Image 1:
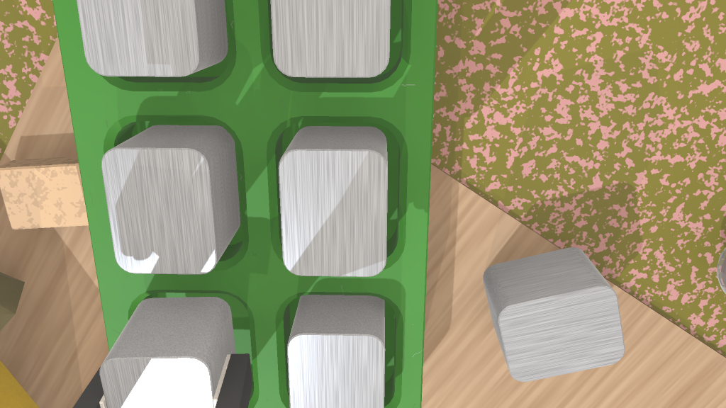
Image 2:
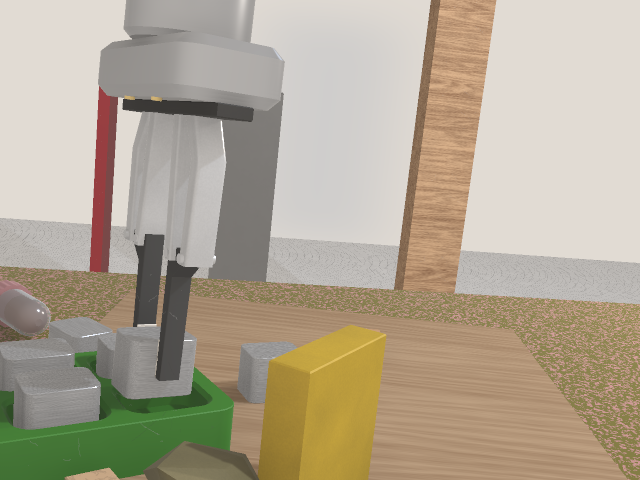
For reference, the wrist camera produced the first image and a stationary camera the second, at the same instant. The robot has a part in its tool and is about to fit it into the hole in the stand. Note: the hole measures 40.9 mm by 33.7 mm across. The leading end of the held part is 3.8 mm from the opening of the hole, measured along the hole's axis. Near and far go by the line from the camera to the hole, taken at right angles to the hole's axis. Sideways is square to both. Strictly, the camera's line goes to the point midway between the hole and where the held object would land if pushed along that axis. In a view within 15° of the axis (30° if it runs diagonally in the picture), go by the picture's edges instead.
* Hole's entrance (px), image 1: (194, 356)
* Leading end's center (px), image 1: (189, 346)
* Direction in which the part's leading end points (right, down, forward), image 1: [-0.02, -0.38, 0.92]
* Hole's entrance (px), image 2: (162, 394)
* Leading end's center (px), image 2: (151, 388)
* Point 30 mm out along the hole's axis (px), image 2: (166, 337)
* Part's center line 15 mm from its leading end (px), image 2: (154, 359)
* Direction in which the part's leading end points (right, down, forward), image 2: [-0.12, 0.99, 0.11]
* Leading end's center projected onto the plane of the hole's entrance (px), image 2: (150, 395)
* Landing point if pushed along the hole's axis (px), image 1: (193, 339)
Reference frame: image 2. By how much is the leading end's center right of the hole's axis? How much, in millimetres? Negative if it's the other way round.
-5.4
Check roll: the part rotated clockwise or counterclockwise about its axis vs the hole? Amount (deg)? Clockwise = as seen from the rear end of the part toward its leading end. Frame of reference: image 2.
1 degree counterclockwise
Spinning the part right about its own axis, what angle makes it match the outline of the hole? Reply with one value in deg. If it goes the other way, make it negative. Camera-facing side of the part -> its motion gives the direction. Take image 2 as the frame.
-1
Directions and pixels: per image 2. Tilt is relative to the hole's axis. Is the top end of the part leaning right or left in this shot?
Right.
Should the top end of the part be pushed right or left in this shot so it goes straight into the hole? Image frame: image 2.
Left.
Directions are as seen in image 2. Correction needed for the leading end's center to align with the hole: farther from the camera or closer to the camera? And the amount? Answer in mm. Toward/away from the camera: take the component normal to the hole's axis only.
2.1 mm farther
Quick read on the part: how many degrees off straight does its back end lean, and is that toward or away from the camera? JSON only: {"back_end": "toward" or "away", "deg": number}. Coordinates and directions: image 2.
{"back_end": "away", "deg": 4}
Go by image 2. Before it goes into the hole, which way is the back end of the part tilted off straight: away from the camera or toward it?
The back end is tilted 4° away from the camera.
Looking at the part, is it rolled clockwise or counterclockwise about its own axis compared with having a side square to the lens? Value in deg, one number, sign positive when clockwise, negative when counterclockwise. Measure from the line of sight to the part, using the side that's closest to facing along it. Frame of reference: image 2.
-23
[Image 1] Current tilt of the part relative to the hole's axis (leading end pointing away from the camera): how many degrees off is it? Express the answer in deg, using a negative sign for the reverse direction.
-1
